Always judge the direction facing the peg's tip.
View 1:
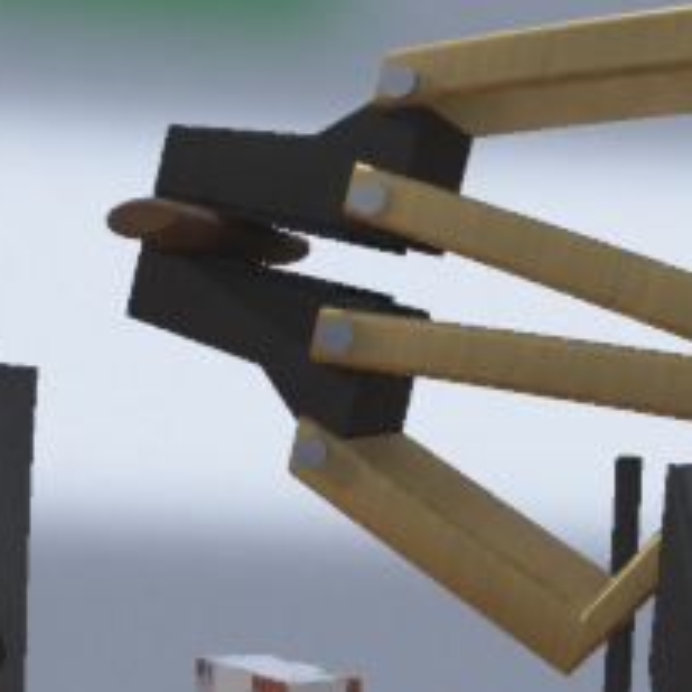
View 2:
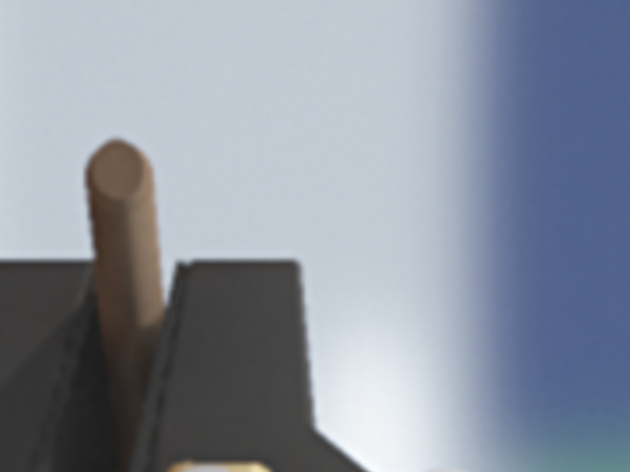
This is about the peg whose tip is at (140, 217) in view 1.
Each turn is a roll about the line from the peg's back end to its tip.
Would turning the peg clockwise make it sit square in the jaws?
yes
